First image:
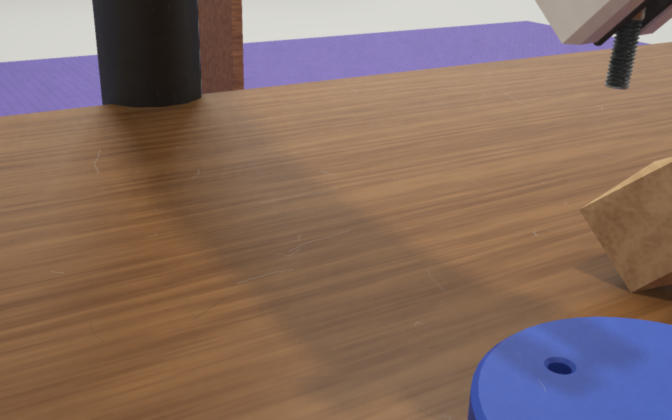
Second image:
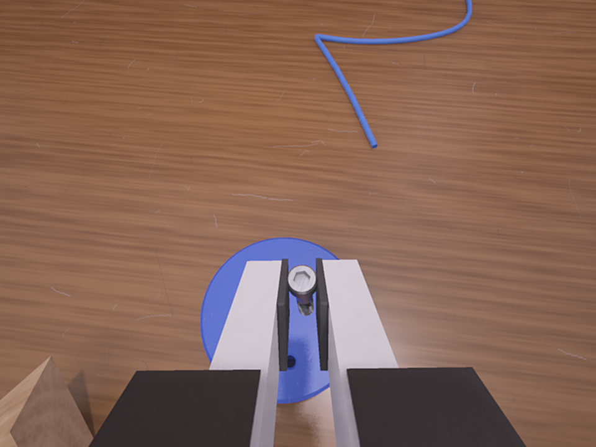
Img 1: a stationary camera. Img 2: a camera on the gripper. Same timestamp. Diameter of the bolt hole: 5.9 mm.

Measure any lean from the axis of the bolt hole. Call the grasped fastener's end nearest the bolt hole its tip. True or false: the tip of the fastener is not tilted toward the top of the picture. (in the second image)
True
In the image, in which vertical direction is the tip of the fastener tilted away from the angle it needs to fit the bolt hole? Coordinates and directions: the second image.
Down
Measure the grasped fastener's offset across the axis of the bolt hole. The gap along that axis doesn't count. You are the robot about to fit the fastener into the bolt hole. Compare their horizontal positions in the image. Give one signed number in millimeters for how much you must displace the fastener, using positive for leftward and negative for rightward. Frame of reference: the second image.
+7.9 mm
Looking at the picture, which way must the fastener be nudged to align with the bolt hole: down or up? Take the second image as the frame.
Down
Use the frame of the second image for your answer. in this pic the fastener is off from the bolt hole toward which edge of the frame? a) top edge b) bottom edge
a
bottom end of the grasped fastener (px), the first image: (616, 86)
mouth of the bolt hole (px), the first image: (560, 365)
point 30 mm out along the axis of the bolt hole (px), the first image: (576, 257)
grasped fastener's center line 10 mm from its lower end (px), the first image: (626, 37)
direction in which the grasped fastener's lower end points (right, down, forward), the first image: [-0.07, 0.93, 0.36]
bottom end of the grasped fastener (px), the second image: (306, 308)
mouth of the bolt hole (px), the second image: (289, 361)
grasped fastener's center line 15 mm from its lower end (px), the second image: (304, 294)
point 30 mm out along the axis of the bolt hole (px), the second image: (287, 353)
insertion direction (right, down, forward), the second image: [0.02, 0.46, 0.89]
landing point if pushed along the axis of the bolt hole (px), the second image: (305, 343)
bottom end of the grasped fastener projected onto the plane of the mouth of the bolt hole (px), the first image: (568, 391)
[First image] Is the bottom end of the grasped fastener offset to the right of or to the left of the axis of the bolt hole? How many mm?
2.9 mm right
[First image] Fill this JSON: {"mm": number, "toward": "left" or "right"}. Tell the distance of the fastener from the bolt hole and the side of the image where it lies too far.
{"mm": 2.9, "toward": "right"}
